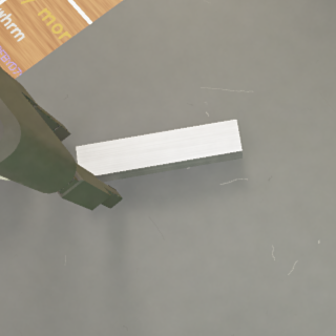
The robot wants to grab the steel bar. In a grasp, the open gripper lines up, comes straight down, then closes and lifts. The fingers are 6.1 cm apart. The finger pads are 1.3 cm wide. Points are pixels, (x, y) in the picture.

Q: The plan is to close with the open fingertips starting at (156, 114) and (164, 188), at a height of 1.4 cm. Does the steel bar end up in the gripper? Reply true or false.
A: true
